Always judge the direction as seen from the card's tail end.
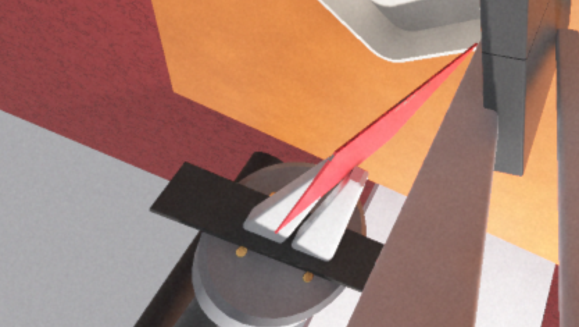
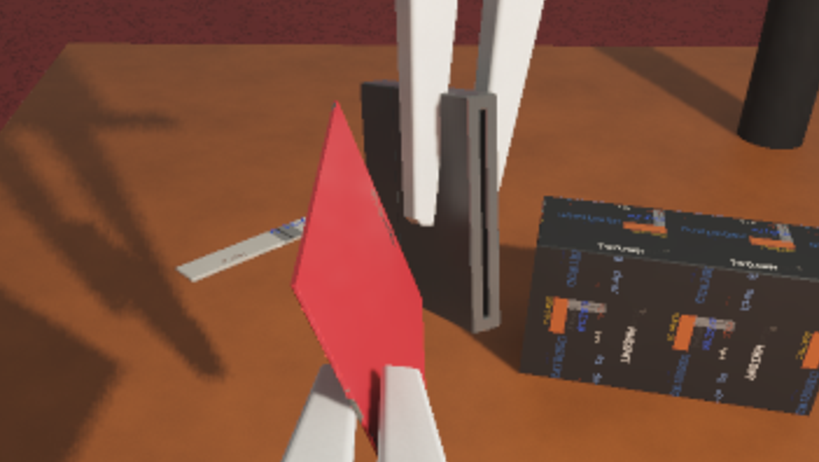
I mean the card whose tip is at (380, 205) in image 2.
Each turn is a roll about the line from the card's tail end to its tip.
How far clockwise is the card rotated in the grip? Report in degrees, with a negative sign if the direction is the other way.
-25
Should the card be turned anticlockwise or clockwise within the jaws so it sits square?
clockwise
